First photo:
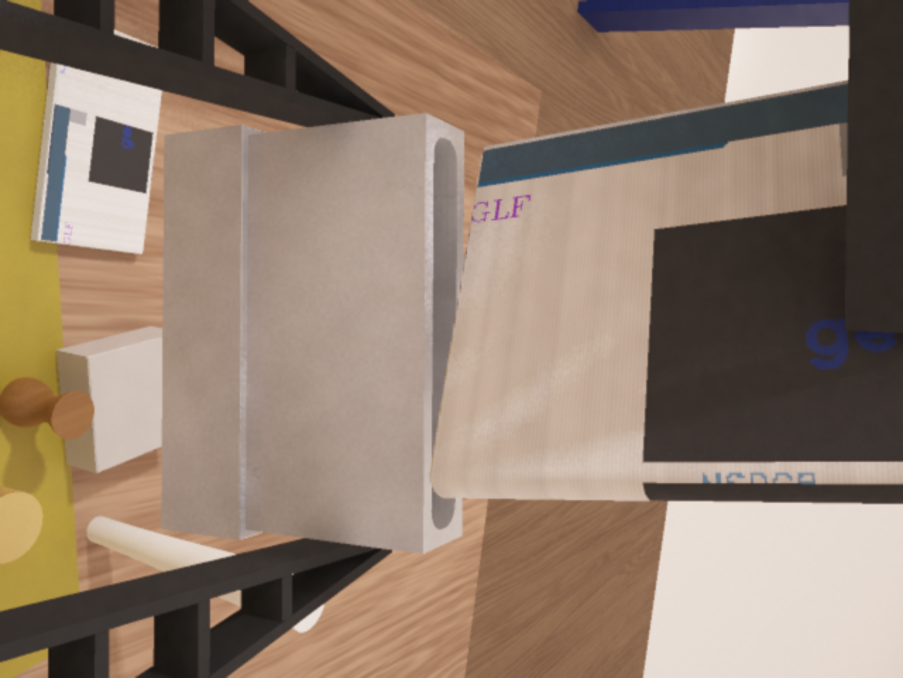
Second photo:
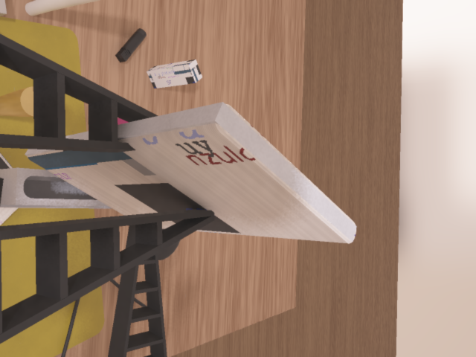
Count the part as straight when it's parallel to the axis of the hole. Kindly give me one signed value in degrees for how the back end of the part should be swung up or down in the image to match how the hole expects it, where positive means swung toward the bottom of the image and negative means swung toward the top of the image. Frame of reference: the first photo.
+4°
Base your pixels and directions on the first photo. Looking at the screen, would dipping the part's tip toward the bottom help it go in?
No
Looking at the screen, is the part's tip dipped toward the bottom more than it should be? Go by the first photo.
Yes
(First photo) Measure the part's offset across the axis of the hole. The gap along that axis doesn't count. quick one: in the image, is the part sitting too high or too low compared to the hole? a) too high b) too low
a
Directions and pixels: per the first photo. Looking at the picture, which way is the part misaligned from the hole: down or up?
Up
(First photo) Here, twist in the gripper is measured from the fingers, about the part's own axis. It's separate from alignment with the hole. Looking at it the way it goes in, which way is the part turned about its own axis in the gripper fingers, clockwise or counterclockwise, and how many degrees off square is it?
31° clockwise
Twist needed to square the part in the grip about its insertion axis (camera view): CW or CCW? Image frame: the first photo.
CCW
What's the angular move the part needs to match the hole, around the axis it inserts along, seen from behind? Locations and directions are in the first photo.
27 degrees counterclockwise
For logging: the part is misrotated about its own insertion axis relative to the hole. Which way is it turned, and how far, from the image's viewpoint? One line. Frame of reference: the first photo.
clockwise 27 degrees
